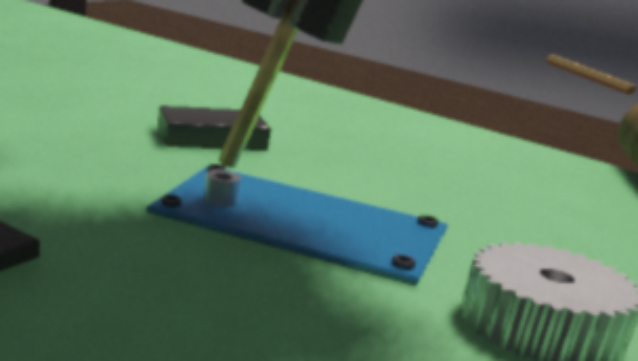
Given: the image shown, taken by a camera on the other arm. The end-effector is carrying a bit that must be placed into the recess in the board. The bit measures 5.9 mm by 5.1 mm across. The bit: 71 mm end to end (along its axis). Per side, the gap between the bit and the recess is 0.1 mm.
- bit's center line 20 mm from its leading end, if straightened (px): (234, 100)
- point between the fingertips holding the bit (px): (291, 23)
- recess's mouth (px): (223, 175)
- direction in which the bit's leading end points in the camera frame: [-0.36, 0.85, 0.39]
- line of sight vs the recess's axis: 71°
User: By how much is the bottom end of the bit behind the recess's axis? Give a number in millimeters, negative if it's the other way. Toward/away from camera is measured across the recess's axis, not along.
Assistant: 2.6
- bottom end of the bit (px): (226, 164)
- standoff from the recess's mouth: 2.7 mm
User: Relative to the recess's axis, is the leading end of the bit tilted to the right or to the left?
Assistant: left
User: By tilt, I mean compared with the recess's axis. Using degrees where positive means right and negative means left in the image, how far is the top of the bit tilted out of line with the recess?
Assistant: 16°
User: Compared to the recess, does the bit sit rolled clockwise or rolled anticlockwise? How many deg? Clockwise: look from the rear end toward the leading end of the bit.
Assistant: Can't tell exactly from this view: somewhere between 23° clockwise and 28° anticlockwise. I'd look again from closer, or from another side.
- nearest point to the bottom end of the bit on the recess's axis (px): (224, 167)
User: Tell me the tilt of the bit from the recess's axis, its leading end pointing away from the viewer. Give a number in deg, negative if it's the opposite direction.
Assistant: -4
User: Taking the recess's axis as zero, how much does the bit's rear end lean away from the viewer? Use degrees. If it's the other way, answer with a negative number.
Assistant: 4
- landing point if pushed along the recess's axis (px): (225, 173)
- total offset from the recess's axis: 2.7 mm
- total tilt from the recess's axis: 16°
